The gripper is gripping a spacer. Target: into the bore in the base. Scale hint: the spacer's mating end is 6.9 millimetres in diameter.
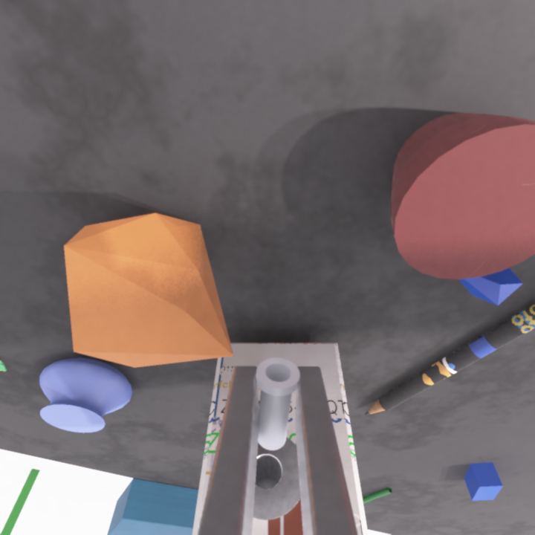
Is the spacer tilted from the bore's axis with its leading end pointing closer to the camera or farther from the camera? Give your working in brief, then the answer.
If it were straight, the spacer would be seen about 22° from end-on
It's seen about 38° from end-on
Its tail end leans 38 - 22 = 16° farther from the camera, so its leading end points closer to the camera
So: Closer
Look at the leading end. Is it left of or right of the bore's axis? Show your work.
Leading end at (271, 437), bore at (266, 471)
Gap along the axis ≈ 27.1 mm
Pushed straight in, it lands at (272, 476)
Its miss has a component of 6.2 px right
Scale that way ≈ 3.43 px/mm
Offset = 6.2 / 3.43 = 1.8 mm
So: Right
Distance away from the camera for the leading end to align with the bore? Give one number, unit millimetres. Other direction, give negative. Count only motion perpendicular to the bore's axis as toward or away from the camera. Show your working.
Leading end at (271, 437), bore at (266, 471)
Gap along the axis ≈ 27.1 mm
Pushed straight in, it lands at (272, 476)
Its miss has a component of 6.2 px closer to the camera
Scale that way ≈ 3.8 px/mm
Offset = 6.2 / 3.8 = 1.6 mm
So: 1.6
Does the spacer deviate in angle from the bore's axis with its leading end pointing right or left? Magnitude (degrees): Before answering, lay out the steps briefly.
Leading end at (271, 437)
20 mm back along its center line: (278, 372)
If it were straight, that would be at (270, 394)
The difference has a component of 9.3 px right
At about 4.84 px/mm, that's 9.3 / 4.84 = 1.9 mm
Its tail end leans asin(1.9 / 20) = 5° that way, so its leading end points left
So: Left, 5 deg
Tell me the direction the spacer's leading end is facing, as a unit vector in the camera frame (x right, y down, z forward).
[-0.06, 0.90, 0.44]
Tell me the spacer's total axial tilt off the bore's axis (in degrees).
16 deg
